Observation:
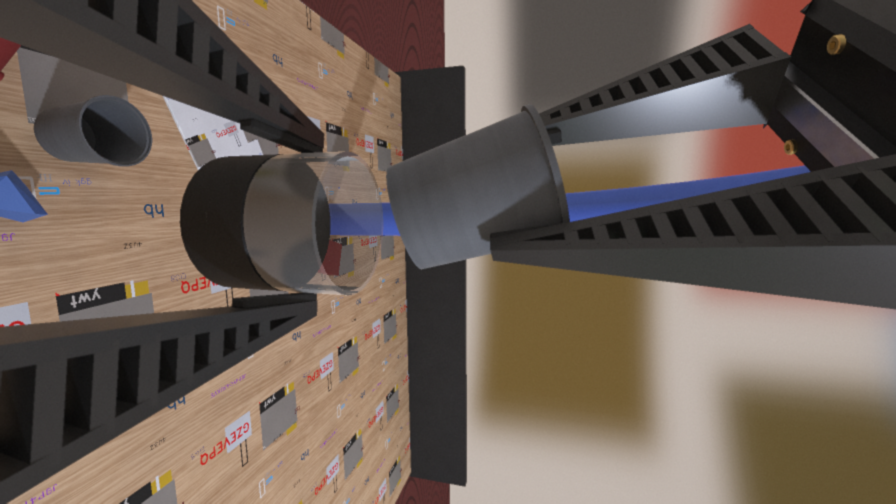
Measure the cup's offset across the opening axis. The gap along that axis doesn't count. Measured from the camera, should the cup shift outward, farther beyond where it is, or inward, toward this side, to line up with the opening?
Inward
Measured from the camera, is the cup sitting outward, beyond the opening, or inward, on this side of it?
Outward
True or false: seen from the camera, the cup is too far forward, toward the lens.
False
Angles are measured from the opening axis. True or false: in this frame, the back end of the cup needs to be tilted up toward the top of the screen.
False
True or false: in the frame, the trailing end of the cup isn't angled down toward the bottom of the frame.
True
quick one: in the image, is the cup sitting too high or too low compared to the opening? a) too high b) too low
a
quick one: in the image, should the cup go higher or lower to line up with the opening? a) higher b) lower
b
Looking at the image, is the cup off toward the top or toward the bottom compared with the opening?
It's off toward the top of the image.
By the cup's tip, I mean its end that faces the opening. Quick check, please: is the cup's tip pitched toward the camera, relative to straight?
Yes
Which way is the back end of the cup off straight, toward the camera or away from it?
Away from the camera, by 8°.
